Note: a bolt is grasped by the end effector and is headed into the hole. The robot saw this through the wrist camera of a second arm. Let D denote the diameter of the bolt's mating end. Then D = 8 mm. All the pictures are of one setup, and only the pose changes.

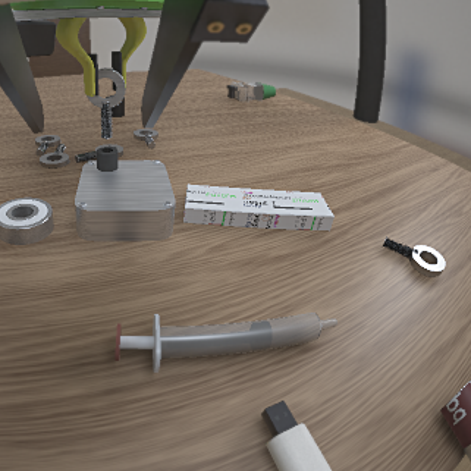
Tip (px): (106, 137)

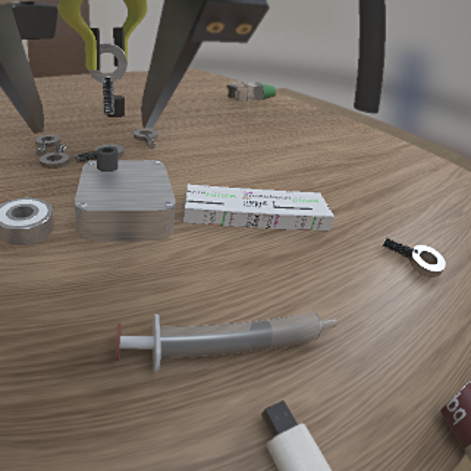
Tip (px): (108, 113)

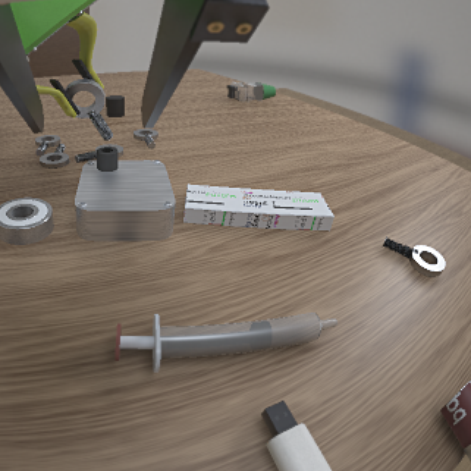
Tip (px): (108, 136)

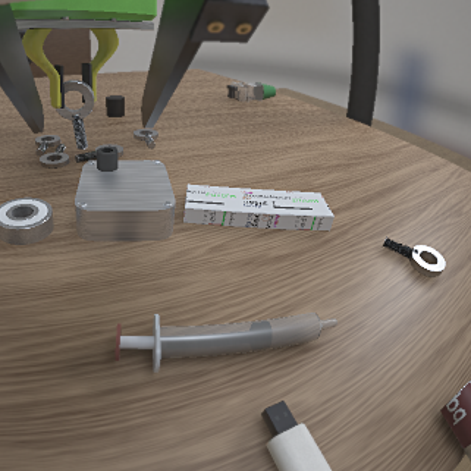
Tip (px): (82, 147)

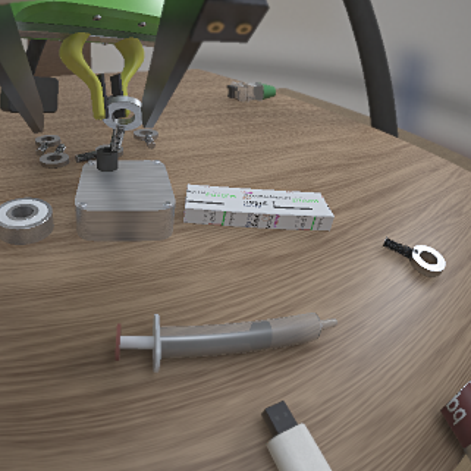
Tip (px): (114, 146)

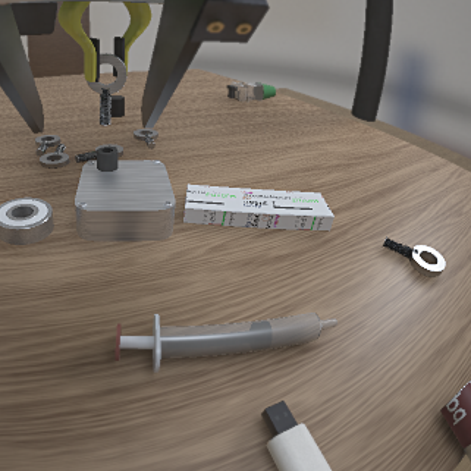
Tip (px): (104, 123)

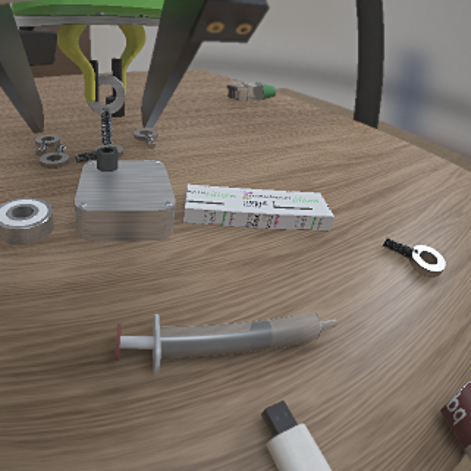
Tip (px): (106, 143)

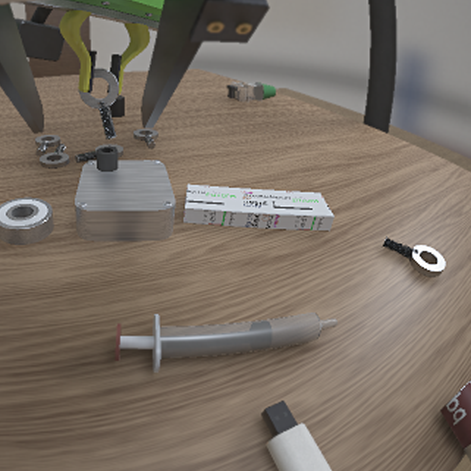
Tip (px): (111, 137)
